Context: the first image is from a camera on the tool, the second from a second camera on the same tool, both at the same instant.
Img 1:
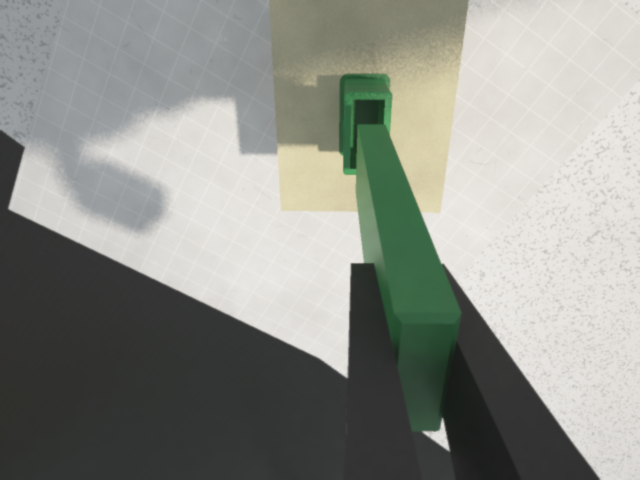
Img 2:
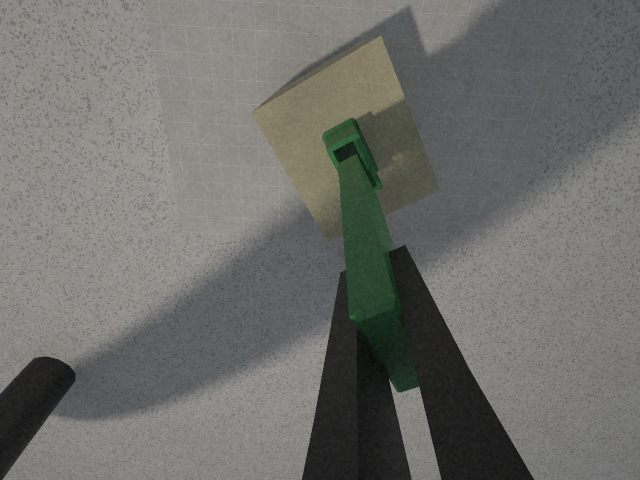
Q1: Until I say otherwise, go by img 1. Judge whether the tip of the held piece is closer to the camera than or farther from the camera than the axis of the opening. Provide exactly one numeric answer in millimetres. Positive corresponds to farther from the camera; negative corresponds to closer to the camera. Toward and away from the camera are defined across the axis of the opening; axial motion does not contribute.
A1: 2
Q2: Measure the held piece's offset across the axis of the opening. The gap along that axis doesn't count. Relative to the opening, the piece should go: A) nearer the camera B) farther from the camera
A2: A
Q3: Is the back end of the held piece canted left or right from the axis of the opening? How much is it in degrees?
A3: 1 degree right
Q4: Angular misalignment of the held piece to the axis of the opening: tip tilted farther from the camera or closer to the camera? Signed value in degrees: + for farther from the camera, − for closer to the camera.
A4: -1
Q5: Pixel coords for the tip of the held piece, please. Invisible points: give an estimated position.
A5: (369, 158)
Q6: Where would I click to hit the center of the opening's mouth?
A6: (366, 135)
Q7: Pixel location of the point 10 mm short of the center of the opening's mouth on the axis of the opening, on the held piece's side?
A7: (368, 143)
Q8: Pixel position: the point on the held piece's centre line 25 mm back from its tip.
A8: (375, 186)
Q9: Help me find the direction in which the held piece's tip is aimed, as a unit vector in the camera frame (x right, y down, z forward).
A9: [0.02, -0.48, 0.87]
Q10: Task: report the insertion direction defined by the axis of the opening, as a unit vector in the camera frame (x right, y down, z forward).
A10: [0.05, -0.48, 0.88]
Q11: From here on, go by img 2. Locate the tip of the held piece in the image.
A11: (358, 181)
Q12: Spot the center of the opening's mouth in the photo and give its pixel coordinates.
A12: (355, 169)
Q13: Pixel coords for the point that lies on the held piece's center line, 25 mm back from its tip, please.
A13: (363, 202)
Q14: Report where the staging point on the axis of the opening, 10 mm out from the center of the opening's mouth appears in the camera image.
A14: (357, 175)
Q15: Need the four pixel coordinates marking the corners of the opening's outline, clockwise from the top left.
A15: (332, 151), (355, 139), (377, 185), (355, 196)
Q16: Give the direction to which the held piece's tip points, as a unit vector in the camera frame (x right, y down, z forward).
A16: [0.02, -0.48, 0.87]
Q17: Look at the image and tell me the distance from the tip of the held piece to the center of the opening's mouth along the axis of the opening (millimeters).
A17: 23
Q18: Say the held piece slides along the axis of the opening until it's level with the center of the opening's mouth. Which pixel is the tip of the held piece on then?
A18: (354, 166)
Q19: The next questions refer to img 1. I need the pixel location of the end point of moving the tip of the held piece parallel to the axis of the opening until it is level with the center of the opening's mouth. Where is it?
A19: (366, 139)
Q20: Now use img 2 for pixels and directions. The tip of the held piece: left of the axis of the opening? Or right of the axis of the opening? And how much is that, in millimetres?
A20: 0 mm
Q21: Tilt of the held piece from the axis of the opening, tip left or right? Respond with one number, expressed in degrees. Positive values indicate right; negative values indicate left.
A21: 1
